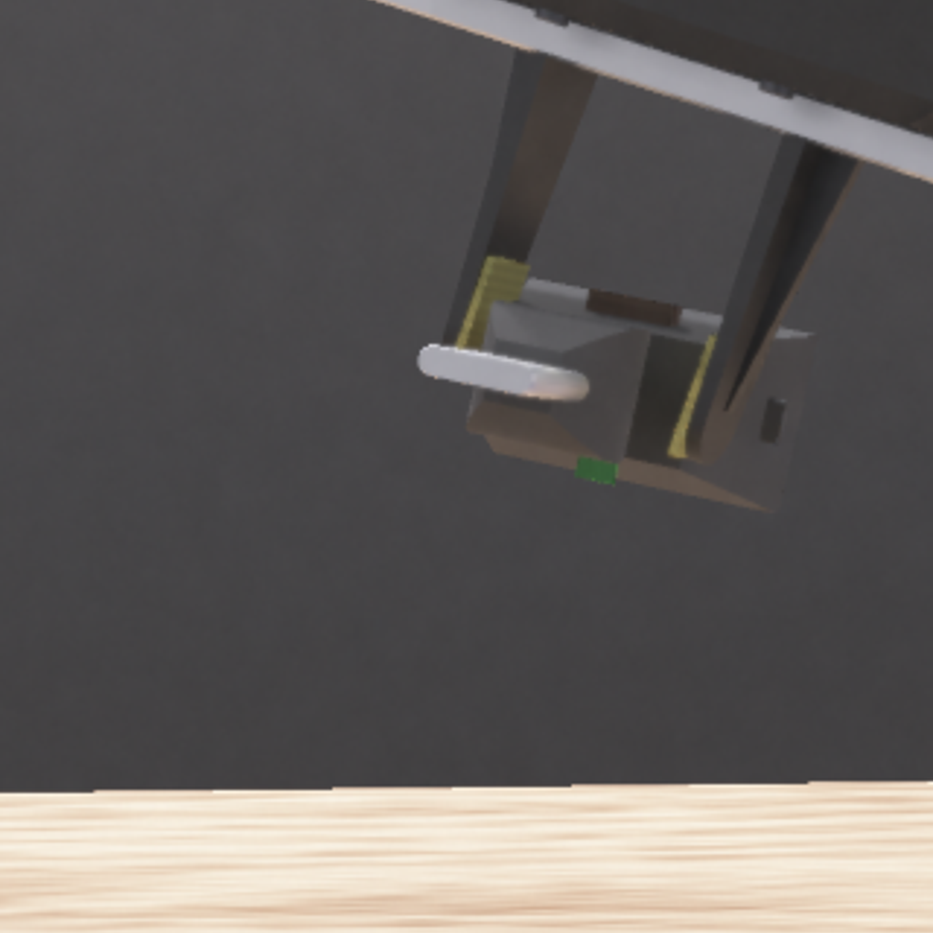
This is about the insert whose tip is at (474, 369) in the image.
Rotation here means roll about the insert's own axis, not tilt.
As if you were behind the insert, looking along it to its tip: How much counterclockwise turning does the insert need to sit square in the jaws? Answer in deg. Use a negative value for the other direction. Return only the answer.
8
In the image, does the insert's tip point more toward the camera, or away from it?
toward
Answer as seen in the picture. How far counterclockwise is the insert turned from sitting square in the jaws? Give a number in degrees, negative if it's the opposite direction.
8
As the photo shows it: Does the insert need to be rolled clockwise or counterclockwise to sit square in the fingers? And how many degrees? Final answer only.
clockwise, 8°
